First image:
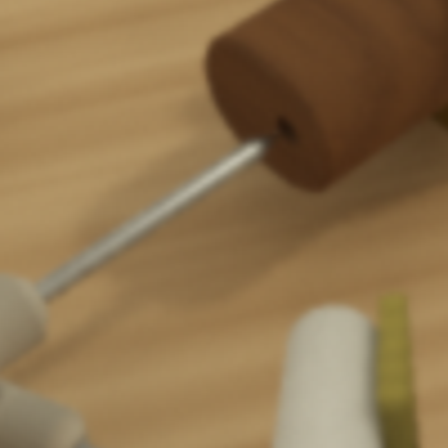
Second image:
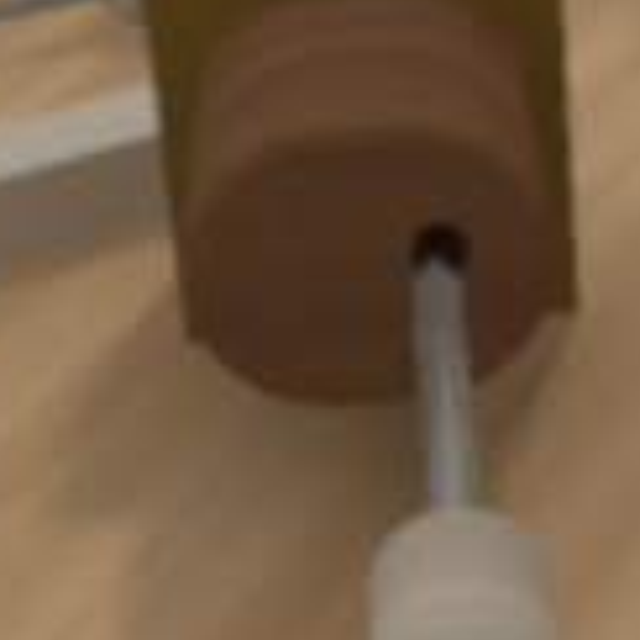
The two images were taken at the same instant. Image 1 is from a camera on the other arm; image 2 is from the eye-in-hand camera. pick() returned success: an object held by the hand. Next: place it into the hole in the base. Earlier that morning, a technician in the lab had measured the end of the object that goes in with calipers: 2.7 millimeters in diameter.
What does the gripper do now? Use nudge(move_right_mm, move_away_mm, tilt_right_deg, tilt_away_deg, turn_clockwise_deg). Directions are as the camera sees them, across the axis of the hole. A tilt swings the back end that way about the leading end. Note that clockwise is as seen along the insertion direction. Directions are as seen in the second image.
nudge(0.4, 0.0, 0, 0, 0)
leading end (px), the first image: (277, 134)
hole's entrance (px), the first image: (287, 131)
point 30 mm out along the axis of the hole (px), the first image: (82, 268)
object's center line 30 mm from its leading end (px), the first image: (72, 273)
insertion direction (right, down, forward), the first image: [0.73, -0.48, 0.50]
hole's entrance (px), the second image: (440, 250)
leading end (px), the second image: (434, 259)
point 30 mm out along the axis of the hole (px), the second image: (460, 498)
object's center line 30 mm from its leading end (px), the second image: (454, 512)
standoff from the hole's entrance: 1 mm
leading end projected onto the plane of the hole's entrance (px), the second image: (433, 251)
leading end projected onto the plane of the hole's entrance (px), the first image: (285, 129)
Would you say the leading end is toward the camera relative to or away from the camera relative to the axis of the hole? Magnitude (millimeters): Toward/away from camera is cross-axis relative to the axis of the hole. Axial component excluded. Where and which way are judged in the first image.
0 mm
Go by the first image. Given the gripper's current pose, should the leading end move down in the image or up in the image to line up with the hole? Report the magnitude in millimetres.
0 mm
